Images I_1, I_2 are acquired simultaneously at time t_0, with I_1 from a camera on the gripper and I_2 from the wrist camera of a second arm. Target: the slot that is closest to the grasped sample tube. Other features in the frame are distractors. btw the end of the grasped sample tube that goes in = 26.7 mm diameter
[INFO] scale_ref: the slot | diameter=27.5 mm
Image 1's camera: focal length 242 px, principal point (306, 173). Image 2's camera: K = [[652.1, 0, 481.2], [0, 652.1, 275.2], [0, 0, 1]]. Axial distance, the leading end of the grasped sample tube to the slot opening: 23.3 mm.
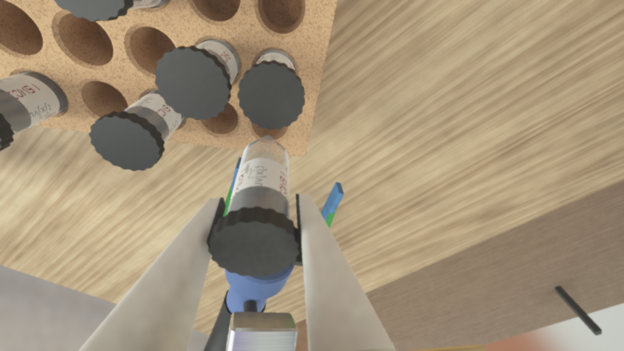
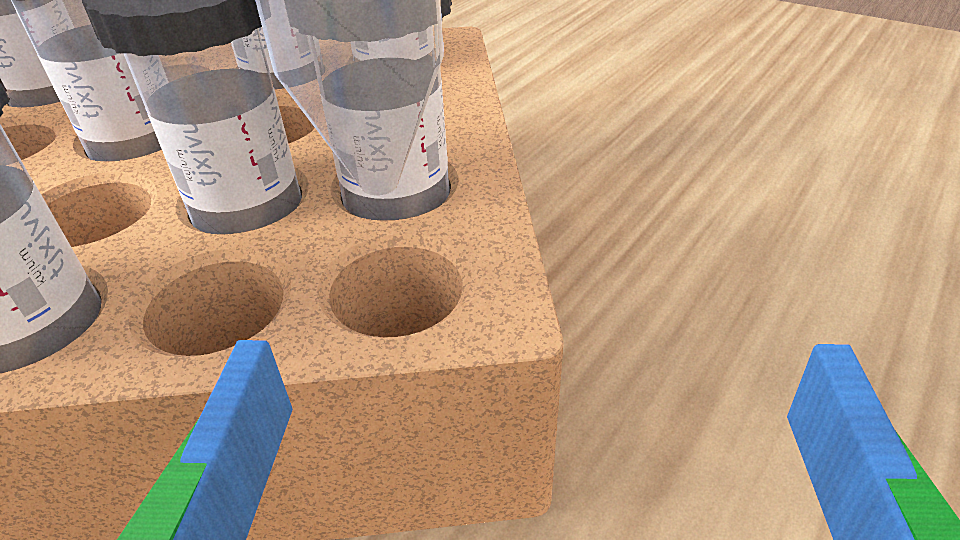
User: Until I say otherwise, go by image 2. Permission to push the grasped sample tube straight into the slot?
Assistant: Yes. It's lined up and straight, so guide it straight in.
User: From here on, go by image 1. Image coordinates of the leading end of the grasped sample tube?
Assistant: (268, 139)
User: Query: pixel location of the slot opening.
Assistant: (269, 125)
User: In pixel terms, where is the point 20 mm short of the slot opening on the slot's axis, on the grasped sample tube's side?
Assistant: (268, 137)
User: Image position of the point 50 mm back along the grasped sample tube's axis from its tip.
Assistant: (262, 187)
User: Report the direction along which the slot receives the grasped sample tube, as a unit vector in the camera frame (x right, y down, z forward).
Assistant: [-0.07, -0.59, 0.81]
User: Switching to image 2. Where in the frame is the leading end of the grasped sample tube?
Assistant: (379, 184)
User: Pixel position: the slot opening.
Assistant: (395, 281)
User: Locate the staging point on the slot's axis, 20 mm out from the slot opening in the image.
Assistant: (382, 200)
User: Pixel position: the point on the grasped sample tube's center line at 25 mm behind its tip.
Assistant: (358, 50)
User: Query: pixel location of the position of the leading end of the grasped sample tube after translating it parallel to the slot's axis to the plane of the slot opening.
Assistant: (394, 280)
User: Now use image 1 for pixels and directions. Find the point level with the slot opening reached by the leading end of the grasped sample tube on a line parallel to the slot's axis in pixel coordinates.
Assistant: (269, 124)
